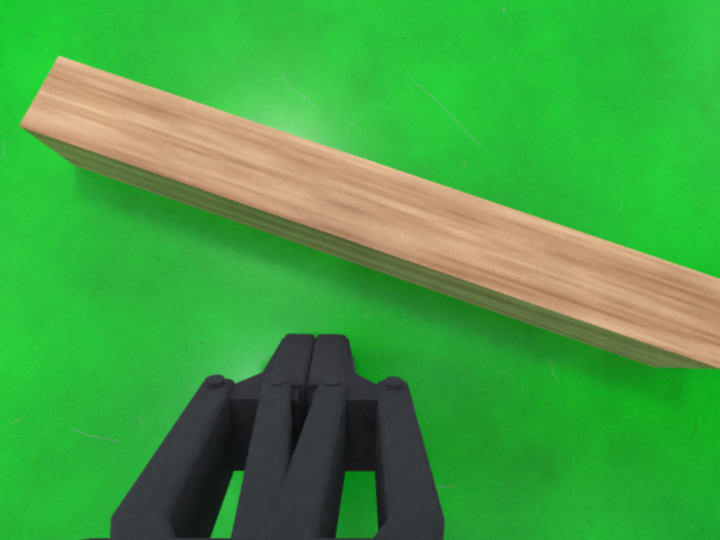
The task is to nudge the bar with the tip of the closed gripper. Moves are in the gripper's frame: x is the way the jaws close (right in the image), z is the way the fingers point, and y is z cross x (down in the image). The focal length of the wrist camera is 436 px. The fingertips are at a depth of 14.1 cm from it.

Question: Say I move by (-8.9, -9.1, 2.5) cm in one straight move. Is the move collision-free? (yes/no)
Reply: no
